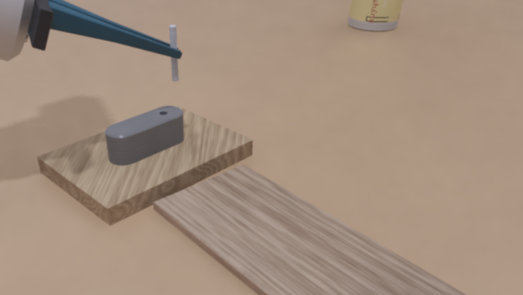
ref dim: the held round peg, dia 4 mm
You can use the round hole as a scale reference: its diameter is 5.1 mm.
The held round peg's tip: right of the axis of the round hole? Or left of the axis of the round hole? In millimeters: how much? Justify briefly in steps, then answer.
Leading end at (175, 80), round hole at (163, 113)
Gap along the axis ≈ 19.4 mm
Pushed straight in, it lands at (176, 110)
Its miss has a component of 13.1 px right
Scale that way ≈ 1.6 px/mm
Offset = 13.1 / 1.6 = 8.2 mm
=> right, 8.2 mm

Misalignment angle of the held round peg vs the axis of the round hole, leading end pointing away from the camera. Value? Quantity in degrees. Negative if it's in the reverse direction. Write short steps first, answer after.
If it were straight, the held round peg would be seen about 69° from end-on
It's seen about 72° from end-on
Its rear end leans 72 - 69 = 3° away from the camera, so its leading end points toward the camera
=> -3

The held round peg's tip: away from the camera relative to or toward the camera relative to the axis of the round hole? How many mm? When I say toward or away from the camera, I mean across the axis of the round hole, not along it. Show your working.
Leading end at (175, 80), round hole at (163, 113)
Gap along the axis ≈ 19.4 mm
Pushed straight in, it lands at (176, 110)
Its miss has a component of 2.1 px away from the camera
Scale that way ≈ 0.67 px/mm
Offset = 2.1 / 0.67 = 3.1 mm
=> away, 3.1 mm
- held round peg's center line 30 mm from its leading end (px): (172, 28)
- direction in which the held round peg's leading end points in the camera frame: [0.02, 0.83, 0.56]
